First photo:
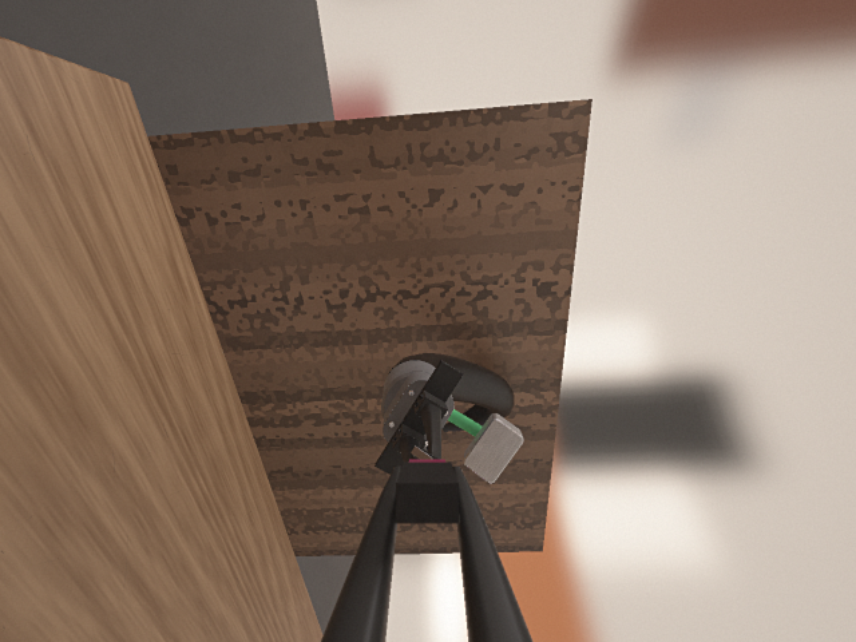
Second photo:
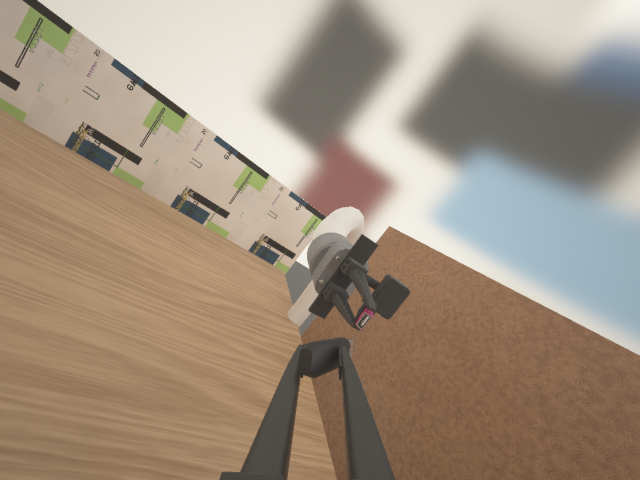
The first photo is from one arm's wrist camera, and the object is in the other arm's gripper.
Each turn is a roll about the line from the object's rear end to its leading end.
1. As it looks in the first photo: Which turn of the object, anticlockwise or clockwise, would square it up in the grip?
Clockwise

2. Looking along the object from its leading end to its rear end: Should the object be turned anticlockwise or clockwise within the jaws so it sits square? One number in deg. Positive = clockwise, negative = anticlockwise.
+7

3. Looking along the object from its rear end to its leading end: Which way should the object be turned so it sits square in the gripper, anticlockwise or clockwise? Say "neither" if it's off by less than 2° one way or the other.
Anticlockwise

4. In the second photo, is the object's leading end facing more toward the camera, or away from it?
Away
